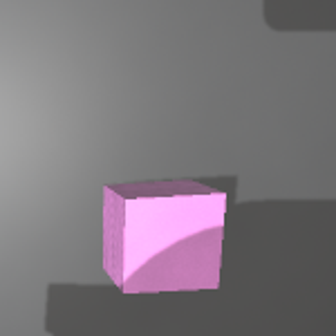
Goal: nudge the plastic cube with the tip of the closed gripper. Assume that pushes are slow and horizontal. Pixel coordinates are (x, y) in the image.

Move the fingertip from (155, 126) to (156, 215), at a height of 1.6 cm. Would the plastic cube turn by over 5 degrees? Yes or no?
No

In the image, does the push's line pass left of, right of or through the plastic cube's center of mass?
Through it

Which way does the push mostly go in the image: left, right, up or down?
down
